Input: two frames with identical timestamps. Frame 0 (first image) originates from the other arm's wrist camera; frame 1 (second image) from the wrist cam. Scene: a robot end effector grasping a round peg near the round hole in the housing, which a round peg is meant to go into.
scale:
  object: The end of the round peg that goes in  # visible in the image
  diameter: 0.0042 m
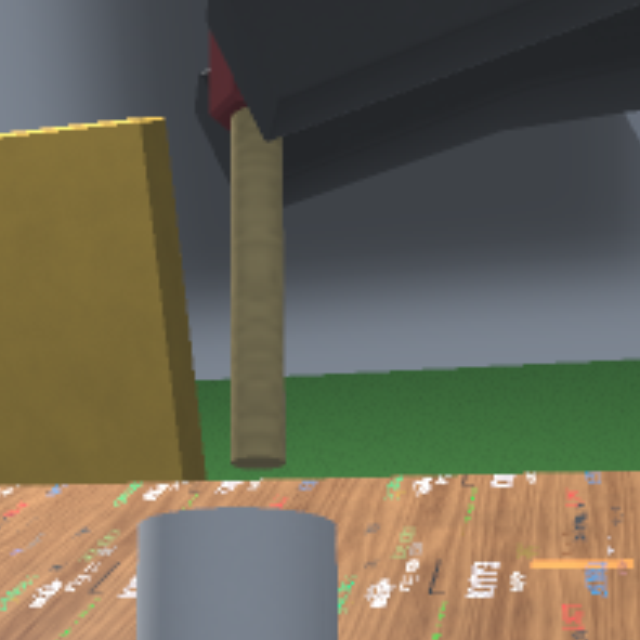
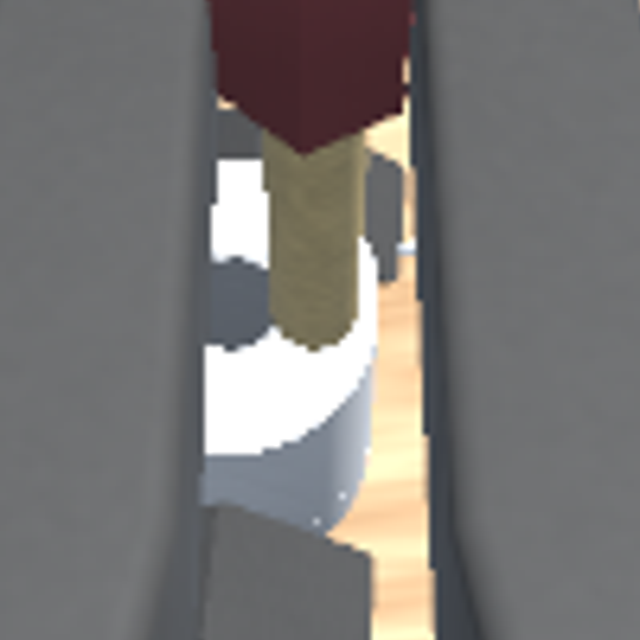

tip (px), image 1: (258, 463)
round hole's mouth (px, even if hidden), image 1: (237, 527)
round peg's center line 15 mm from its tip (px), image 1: (257, 281)
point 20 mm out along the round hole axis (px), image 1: (237, 270)
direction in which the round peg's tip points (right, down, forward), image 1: [0.00, 0.97, -0.24]
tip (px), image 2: (314, 305)
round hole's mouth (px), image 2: (233, 300)
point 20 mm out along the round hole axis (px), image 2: (220, 153)
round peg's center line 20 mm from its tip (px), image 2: (314, 149)
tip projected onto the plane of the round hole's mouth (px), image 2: (314, 342)
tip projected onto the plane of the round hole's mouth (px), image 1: (258, 538)
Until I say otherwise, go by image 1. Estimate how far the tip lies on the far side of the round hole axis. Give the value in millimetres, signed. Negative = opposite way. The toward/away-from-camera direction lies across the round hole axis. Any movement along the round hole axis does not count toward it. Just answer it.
4.2
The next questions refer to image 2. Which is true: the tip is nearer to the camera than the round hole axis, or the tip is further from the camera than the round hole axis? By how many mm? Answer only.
nearer, 2.3 mm
